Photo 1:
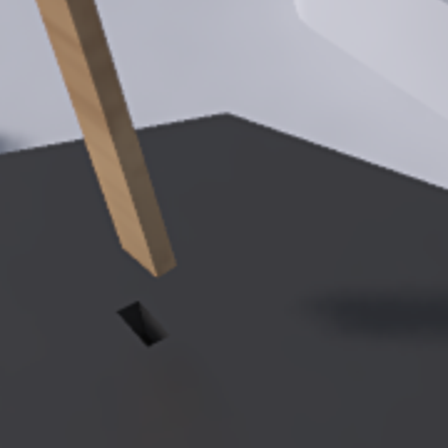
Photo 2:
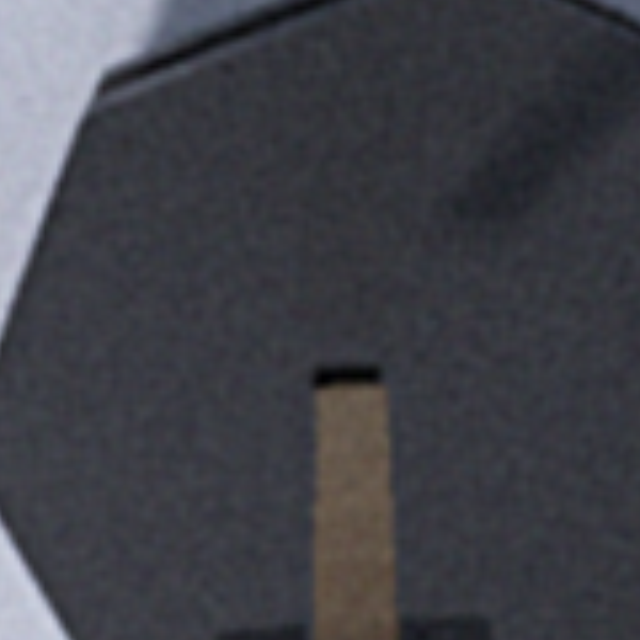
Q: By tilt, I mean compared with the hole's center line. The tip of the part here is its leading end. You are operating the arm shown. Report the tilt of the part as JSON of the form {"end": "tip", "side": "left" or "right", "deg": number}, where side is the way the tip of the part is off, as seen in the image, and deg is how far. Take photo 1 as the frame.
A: {"end": "tip", "side": "right", "deg": 4}

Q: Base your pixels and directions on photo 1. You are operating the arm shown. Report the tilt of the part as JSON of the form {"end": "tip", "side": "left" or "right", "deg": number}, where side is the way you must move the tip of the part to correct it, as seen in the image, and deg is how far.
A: {"end": "tip", "side": "left", "deg": 4}

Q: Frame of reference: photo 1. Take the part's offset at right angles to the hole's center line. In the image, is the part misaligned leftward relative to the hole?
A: No

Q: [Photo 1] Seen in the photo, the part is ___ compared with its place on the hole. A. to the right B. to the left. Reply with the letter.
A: A
